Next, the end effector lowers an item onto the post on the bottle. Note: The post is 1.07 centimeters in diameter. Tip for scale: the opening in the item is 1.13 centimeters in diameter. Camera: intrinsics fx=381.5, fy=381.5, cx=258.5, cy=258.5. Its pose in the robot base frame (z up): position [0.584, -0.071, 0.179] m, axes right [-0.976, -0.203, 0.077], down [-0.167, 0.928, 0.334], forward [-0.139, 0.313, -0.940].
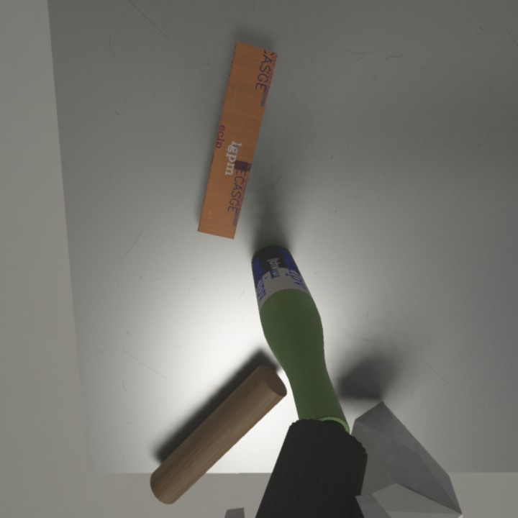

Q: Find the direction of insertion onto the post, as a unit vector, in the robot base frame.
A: [0.00, 0.00, -1.00]
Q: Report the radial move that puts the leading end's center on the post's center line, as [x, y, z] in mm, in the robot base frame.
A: [-3.8, 5.6, 0.0]
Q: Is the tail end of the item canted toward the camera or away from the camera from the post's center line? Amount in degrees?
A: Away, 11°
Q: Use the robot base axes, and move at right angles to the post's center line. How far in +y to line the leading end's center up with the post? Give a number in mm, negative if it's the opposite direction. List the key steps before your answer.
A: Move right ≈ 0.6 mm, along [-0.88, -0.48, 0.00]
Move away from the camera ≈ 6.7 mm, along [-0.48, 0.88, 0.00]
y: 0.6 × -0.48 + 6.7 × 0.88 = 5.6 mm
Final answer: 5.6
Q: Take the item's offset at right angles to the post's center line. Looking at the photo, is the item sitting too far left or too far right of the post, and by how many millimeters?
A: Too far left, 0.6 mm
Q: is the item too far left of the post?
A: yes
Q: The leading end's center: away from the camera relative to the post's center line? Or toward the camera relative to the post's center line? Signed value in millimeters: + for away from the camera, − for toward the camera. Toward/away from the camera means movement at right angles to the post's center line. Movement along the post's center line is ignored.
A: -6.7
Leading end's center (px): (326, 444)
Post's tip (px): (326, 435)
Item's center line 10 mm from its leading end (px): (311, 496)
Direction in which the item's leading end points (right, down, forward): [0.39, -0.58, 0.72]
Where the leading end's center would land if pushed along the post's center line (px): (317, 413)
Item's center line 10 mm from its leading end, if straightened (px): (340, 490)
